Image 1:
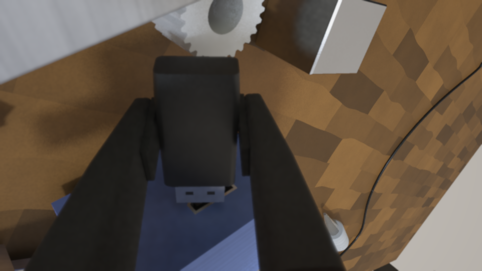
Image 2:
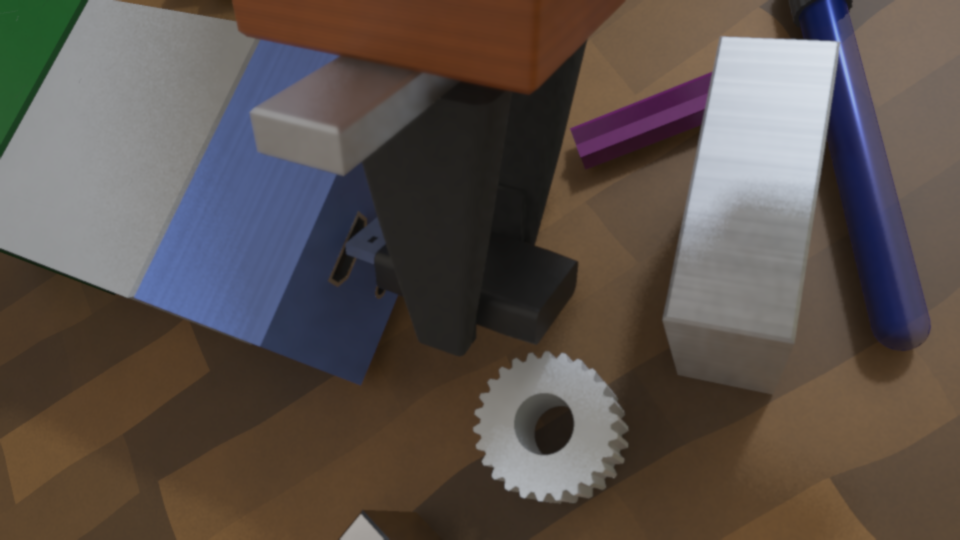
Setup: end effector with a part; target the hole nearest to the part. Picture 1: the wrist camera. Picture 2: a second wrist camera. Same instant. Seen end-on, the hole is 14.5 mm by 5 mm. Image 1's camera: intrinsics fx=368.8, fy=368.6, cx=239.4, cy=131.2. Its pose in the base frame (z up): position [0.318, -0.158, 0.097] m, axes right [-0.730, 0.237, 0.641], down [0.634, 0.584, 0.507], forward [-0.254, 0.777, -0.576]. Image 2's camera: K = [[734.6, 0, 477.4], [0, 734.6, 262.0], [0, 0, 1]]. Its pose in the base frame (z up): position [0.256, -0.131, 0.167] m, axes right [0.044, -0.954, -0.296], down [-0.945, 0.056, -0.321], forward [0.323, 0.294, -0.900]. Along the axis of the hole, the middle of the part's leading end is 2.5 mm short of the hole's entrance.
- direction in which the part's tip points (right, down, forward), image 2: [-0.87, -0.30, 0.39]
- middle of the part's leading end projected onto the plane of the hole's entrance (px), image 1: (201,202)
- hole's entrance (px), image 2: (350,250)
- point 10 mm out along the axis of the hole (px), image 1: (209,172)
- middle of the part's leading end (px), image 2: (365,235)
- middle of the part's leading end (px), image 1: (200,197)
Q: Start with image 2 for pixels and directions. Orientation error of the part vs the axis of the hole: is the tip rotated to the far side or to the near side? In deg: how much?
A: 0°
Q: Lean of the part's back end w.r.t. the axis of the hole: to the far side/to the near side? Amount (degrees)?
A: 0°
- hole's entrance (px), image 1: (210,194)
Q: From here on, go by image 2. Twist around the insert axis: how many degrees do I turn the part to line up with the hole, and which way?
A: 37°, counterclockwise
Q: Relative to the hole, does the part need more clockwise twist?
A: No.
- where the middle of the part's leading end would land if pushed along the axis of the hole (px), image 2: (356,232)
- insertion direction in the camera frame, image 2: [-0.89, -0.26, 0.38]
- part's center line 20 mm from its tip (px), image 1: (199,147)
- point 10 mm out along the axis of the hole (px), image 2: (389,262)
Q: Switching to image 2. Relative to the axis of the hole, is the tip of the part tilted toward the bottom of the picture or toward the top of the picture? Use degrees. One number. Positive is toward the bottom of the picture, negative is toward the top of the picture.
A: -2
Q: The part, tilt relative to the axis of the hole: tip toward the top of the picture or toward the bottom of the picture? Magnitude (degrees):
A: 2° up
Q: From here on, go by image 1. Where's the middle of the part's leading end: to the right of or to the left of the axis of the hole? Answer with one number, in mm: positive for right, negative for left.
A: -3.0
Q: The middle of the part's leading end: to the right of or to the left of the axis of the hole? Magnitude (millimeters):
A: 3.0 mm left
